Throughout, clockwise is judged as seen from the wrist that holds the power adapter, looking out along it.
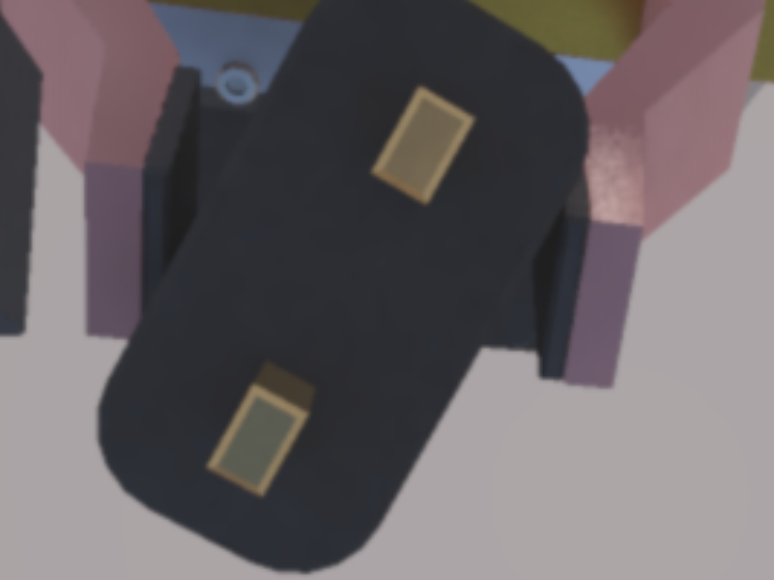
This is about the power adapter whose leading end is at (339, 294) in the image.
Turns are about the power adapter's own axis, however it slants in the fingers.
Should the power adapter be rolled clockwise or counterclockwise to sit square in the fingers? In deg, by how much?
24° clockwise
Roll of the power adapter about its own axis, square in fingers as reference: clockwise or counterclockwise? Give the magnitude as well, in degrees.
24° counterclockwise
